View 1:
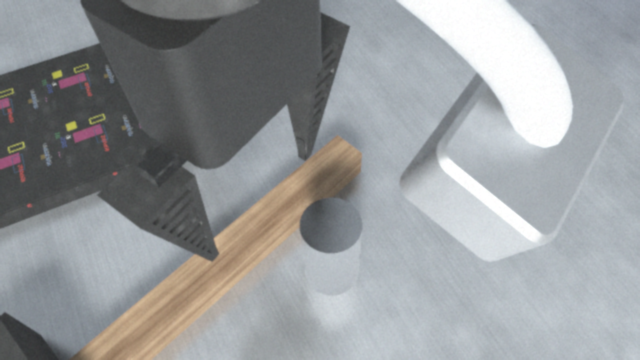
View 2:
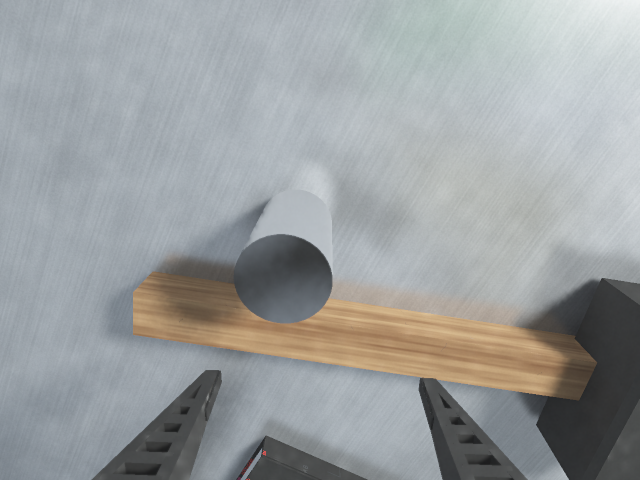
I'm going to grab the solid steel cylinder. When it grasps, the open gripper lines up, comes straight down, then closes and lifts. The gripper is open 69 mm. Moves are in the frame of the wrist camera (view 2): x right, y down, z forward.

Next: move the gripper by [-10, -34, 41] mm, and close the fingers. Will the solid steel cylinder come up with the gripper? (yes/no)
no

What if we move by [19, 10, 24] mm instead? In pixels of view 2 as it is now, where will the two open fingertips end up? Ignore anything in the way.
[283, 381] and [452, 388]

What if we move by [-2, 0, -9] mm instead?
[208, 385] and [419, 393]
